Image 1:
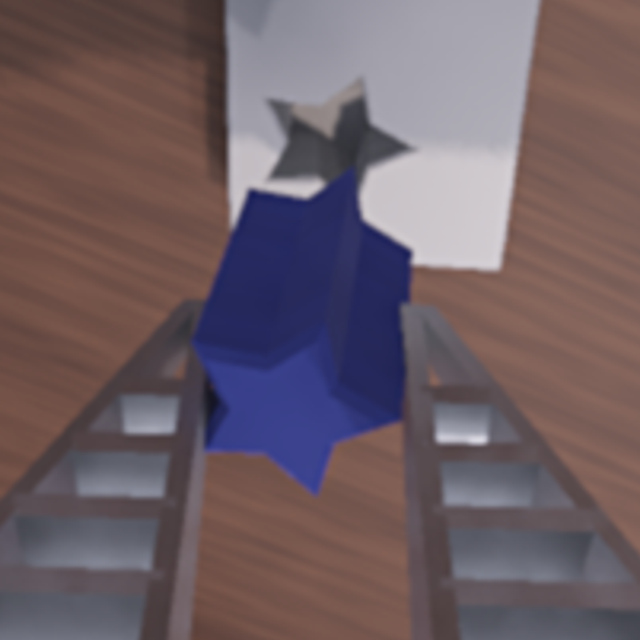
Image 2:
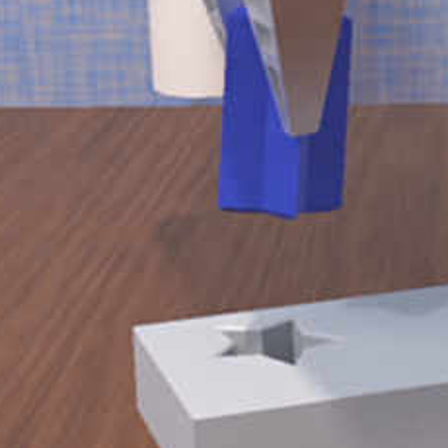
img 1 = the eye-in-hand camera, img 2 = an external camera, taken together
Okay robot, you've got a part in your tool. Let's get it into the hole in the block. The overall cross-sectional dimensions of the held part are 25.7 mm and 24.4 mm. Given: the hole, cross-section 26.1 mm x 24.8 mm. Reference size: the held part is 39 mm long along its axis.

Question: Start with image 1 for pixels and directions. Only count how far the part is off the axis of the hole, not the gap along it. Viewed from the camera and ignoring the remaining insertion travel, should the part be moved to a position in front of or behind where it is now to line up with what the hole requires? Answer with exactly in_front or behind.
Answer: behind
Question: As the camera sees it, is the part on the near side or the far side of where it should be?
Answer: the near side
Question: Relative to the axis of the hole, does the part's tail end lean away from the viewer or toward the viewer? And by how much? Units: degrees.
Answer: 6° toward
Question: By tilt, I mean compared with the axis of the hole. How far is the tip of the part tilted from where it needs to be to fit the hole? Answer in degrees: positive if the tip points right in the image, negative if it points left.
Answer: +3°
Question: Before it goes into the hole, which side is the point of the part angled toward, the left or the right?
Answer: It's angled toward the right.
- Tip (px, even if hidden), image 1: (322, 237)
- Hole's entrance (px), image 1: (331, 145)
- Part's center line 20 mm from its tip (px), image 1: (304, 316)
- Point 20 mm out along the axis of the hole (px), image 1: (325, 215)
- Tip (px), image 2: (273, 208)
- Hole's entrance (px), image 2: (272, 339)
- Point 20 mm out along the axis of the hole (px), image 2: (268, 244)
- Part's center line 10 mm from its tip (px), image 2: (276, 158)
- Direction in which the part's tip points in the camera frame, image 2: [-0.05, 1.00, 0.09]
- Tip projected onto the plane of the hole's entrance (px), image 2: (278, 338)
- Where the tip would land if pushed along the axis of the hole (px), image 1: (332, 138)
